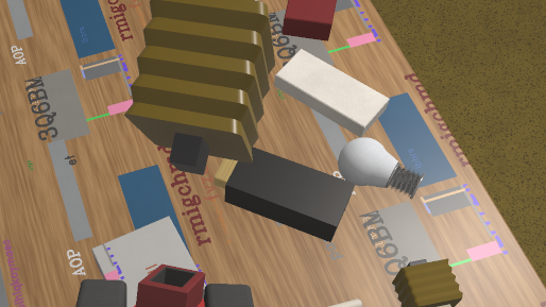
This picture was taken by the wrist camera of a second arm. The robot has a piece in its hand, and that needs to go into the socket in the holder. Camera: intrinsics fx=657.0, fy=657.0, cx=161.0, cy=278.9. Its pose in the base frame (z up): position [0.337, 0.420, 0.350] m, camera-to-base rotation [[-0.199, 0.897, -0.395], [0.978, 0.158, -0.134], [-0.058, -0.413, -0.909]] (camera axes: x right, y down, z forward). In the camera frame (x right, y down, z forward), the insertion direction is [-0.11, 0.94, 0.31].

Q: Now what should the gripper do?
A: Swing the piece's rear end 6° left and 16° towards the camera, pivoting on its tip. Turn it 2° clockwise, as seen from its rear end. Move the piece 1.7 mm away from the camera. Then slide it straight in.
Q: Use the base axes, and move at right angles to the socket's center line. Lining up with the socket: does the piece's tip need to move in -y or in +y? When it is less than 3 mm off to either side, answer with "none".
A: none
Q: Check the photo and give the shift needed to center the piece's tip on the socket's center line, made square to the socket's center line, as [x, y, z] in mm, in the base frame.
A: [-1.1, -0.2, -1.3]
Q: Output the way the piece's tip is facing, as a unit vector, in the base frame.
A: [0.91, -0.07, -0.42]
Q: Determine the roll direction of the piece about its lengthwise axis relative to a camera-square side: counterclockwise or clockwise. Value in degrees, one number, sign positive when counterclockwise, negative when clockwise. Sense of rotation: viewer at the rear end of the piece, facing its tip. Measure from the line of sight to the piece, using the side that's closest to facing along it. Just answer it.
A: -13
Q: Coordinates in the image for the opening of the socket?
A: (173, 276)
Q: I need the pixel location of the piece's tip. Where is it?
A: (186, 168)
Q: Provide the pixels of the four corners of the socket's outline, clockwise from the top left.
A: (149, 280), (166, 266), (195, 272), (181, 287)
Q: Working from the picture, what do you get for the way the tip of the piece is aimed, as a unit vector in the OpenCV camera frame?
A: [-0.22, 0.97, 0.03]
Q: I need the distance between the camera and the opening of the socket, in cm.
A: 13.6 cm
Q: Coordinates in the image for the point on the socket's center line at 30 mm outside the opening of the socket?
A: (191, 129)
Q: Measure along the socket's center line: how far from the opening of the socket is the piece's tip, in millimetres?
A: 22.6 mm
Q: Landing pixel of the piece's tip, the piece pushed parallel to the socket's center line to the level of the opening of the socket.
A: (173, 279)
